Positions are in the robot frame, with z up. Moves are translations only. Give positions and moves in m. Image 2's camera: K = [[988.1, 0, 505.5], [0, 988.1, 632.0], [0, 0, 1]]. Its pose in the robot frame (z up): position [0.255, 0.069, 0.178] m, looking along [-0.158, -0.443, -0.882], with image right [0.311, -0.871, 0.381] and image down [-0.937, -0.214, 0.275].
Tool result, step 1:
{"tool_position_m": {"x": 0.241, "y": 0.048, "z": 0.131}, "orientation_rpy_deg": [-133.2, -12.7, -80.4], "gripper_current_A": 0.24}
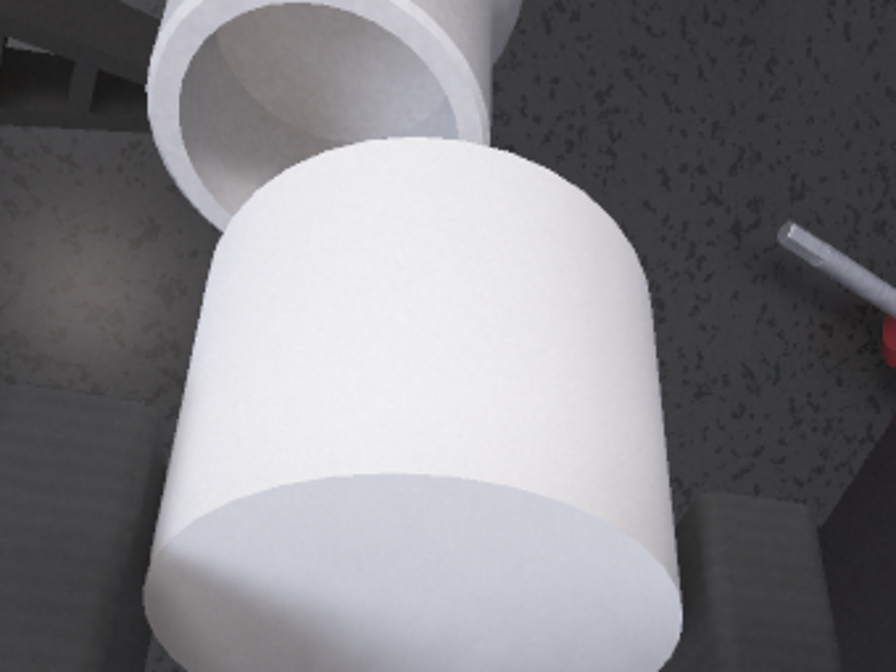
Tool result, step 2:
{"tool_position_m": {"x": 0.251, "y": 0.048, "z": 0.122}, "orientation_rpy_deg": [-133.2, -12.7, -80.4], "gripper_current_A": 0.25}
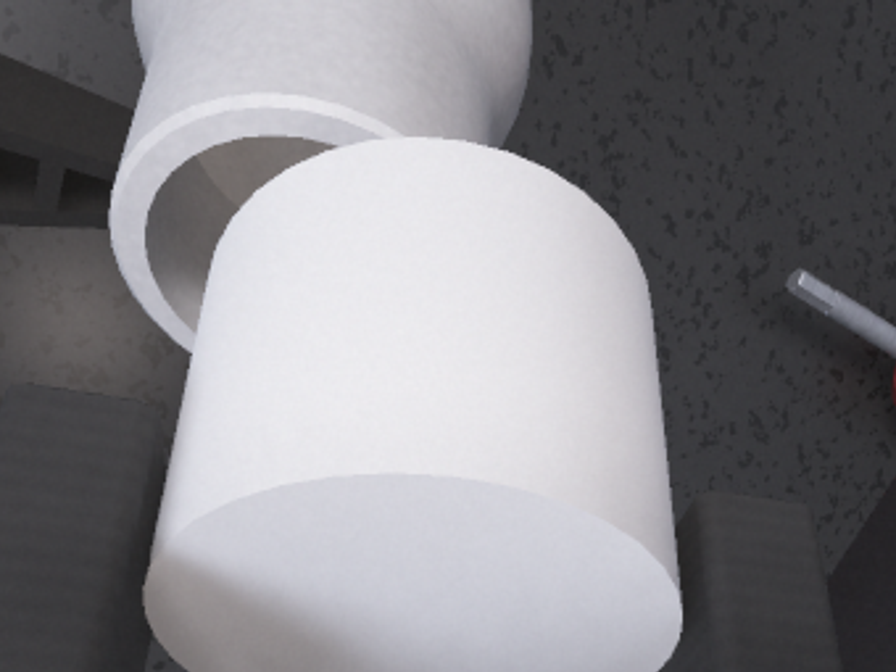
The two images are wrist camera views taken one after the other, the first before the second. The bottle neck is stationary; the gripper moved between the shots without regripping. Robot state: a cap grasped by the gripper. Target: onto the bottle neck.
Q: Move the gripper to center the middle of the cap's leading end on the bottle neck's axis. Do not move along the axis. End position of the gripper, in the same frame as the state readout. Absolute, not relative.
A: {"x": 0.250, "y": 0.057, "z": 0.121}
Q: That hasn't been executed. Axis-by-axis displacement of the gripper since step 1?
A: {"x": 0.010, "y": 0.000, "z": -0.009}
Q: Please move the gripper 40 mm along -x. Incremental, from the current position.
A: {"x": -0.040, "y": 0.000, "z": 0.000}
